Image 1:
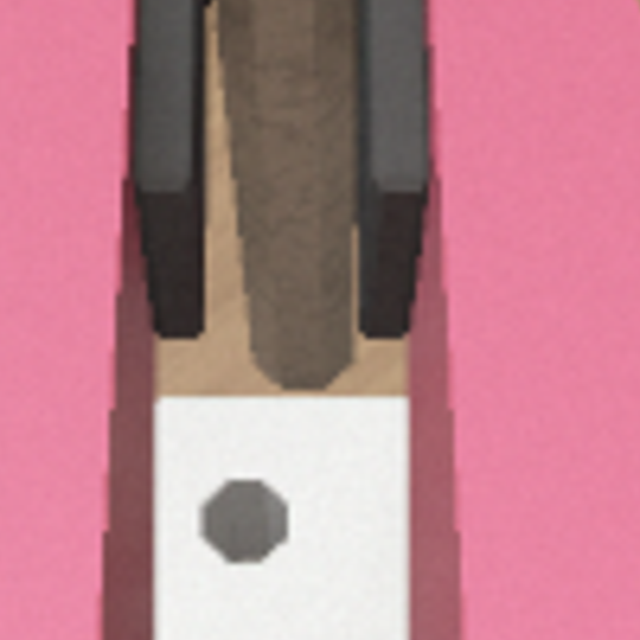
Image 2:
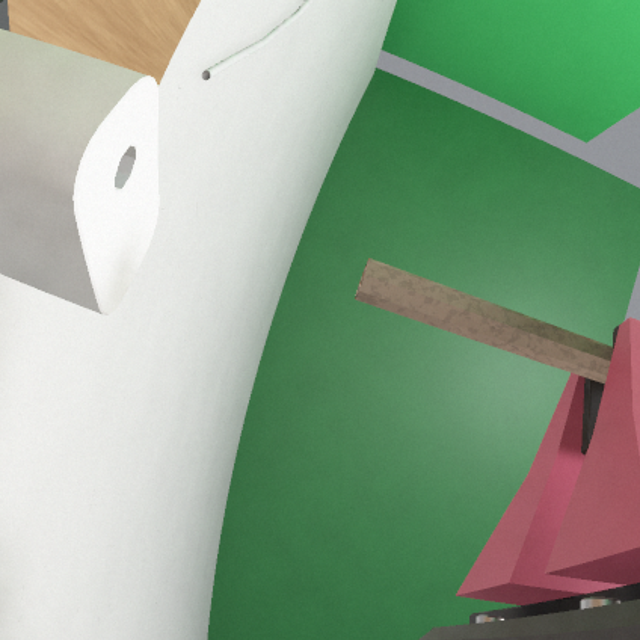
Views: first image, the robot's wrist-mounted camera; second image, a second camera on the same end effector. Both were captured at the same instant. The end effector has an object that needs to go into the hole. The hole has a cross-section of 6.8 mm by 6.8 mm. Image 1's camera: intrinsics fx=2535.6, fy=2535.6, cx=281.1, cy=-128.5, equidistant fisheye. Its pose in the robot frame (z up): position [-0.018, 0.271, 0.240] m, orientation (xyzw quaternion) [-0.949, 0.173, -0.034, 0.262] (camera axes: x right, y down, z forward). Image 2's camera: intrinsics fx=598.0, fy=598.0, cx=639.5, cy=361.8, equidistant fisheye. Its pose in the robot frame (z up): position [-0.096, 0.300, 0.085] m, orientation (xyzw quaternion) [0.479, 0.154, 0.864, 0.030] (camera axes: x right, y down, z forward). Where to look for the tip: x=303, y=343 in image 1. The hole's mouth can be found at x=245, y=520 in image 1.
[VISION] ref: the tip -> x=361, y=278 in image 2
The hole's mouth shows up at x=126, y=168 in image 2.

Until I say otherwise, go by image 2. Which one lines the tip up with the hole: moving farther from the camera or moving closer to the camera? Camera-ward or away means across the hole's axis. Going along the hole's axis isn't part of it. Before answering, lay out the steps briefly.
Image 2: tip at x=361, y=278, hole at x=126, y=168
Image 1: tip at x=303, y=343, hole at x=245, y=520
Let g be the gap along the axis, d the offset away from image 2's camera, and s the offset downward in image 2
s ≈ 3.6 mm
In image 2 it looks 41.0 mm out along the axis: 0.92 g + 0.39 d - 0.01 s = 41.0
In image 1 it looks 5.3 mm across the axis (right is positive): 0.89 d + 0.46 s = 5.3
Solving: g = 42.9 mm, d = 4.1 mm
Answer: Closer

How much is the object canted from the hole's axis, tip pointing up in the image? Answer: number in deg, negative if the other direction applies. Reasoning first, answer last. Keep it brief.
Tip at x=361, y=278
30 mm back along its center line: x=527, y=336
If it were straight, that would be at x=527, y=336
The difference has a component of 0.0 px down in the image
At about 5.81 px/mm, that's 0.0 / 5.81 = 0.0 mm
Its tail end leans asin(0.0 / 30) = 0° that way
Answer: 0
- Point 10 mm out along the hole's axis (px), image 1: x=239, y=483
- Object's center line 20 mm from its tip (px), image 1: x=297, y=222
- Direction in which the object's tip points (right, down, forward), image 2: [-0.82, -0.30, -0.49]
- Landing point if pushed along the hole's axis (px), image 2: x=127, y=194
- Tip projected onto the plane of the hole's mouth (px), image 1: x=313, y=526
